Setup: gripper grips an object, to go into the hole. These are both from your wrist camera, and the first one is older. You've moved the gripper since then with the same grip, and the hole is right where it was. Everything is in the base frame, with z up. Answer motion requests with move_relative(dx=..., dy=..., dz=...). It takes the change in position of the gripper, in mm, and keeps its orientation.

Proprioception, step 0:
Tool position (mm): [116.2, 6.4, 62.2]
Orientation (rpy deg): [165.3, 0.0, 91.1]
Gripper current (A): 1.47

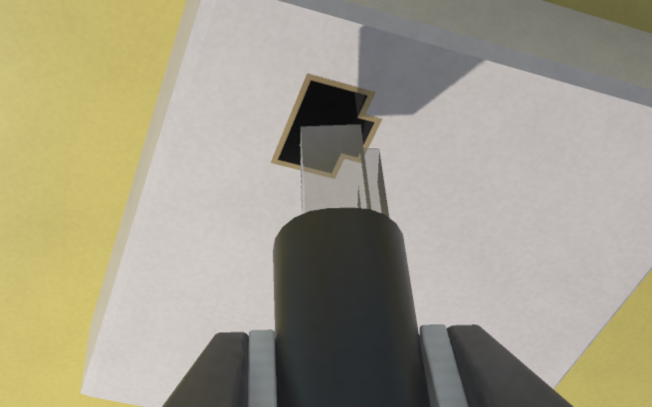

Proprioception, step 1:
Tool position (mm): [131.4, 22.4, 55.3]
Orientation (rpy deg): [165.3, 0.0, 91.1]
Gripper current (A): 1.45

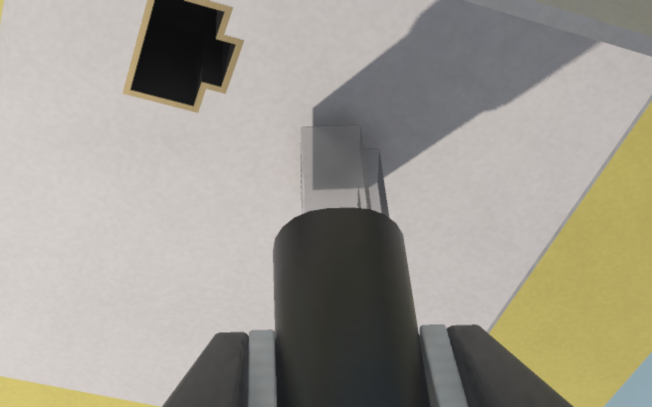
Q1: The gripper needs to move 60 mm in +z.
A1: move_relative(dx=0.0, dy=0.0, dz=60.0)
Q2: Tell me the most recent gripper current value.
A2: 1.45 A
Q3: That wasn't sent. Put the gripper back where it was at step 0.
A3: move_relative(dx=-15.2, dy=-16.0, dz=6.9)
